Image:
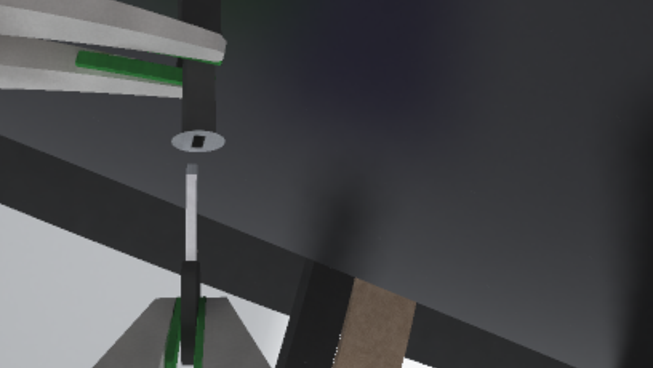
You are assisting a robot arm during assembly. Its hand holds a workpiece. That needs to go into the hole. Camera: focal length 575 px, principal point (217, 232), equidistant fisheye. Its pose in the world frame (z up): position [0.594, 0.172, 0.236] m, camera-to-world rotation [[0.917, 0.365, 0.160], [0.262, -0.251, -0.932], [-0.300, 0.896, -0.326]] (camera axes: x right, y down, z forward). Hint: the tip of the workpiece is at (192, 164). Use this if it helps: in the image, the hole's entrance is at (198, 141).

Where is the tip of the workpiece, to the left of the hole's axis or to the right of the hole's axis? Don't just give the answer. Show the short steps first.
Leading end at (192, 164), hole at (198, 141)
Gap along the axis ≈ 4.5 mm
Pushed straight in, it lands at (192, 147)
Its miss has a component of 6.0 px left
Scale that way ≈ 4.08 px/mm
Offset = 6.0 / 4.08 = 1.5 mm
Final answer: Left

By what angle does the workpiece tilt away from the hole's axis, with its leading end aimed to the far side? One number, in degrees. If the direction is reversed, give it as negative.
-11

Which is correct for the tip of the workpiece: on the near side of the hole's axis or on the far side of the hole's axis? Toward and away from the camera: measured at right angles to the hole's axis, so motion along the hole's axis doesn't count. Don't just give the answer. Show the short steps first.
Leading end at (192, 164), hole at (198, 141)
Gap along the axis ≈ 4.5 mm
Pushed straight in, it lands at (192, 147)
Its miss has a component of 6.0 px to the far side
Scale that way ≈ 1.62 px/mm
Offset = 6.0 / 1.62 = 3.7 mm
Final answer: Far side

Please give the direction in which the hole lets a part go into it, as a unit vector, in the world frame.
[-0.33, 0.00, -0.94]

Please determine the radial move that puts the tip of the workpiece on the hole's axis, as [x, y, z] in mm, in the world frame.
[0.6, 4.0, -0.2]

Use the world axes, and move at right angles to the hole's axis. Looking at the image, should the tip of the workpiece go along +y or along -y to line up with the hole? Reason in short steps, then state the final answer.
Move right ≈ 1.5 mm, along [0.92, 0.23, -0.32]
Move to the far side ≈ -3.7 mm, along [0.22, -0.97, -0.07]
y: 1.5 × 0.23 + -3.7 × -0.97 = 3.9 mm
Final answer: +y

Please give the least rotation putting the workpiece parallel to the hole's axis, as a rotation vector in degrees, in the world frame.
[-10, -2, 4]

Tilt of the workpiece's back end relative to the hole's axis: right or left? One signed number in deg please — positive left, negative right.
1

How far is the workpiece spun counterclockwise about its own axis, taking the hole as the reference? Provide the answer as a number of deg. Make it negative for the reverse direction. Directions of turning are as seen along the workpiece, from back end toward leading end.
9

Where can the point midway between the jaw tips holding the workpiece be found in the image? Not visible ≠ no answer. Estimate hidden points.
(191, 304)

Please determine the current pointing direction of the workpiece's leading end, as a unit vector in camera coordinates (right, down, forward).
[0.00, -1.00, 0.07]

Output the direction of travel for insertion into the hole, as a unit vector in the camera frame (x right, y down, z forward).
[-0.02, -0.97, 0.26]

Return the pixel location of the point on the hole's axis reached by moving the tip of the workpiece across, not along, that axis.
(198, 158)
